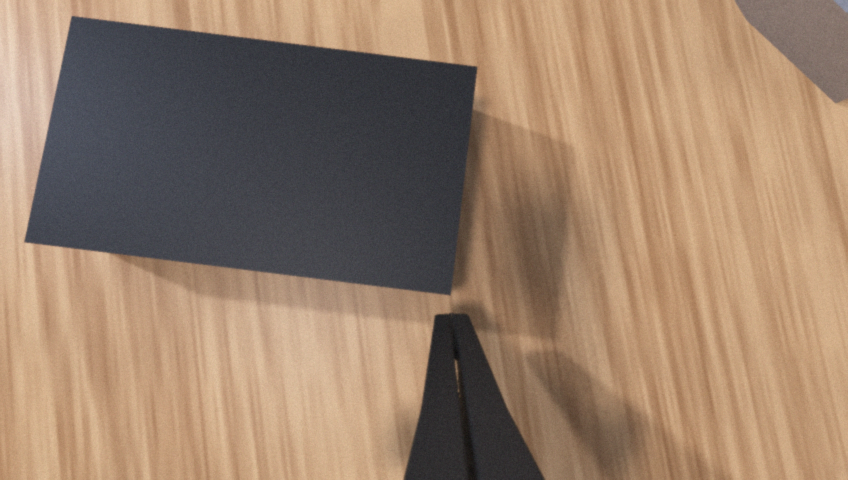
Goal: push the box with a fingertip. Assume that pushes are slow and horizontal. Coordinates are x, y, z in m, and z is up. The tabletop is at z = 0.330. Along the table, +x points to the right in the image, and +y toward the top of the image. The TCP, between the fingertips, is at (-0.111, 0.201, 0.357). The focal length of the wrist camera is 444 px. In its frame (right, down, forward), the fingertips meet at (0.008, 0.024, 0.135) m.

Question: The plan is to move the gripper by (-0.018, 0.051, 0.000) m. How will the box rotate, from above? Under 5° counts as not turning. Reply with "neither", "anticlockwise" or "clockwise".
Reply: anticlockwise

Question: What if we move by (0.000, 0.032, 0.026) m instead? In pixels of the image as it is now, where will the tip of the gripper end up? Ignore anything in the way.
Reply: (458, 198)

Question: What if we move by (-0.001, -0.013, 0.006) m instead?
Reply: (451, 367)

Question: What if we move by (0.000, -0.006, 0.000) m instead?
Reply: (451, 339)

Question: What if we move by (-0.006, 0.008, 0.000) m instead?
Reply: (431, 290)

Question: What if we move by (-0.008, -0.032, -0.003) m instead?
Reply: (426, 425)

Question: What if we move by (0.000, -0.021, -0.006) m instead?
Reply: (450, 385)

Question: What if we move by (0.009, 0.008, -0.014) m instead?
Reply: (475, 289)
